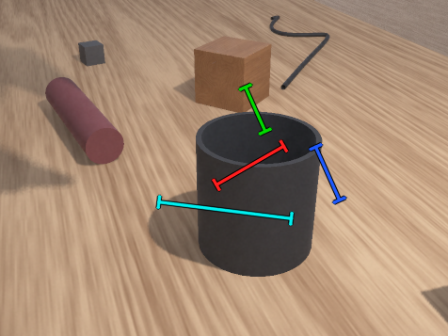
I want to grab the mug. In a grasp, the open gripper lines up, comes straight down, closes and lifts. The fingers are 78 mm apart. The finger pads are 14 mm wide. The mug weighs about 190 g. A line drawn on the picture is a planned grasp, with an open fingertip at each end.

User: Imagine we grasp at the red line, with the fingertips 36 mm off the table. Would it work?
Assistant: No
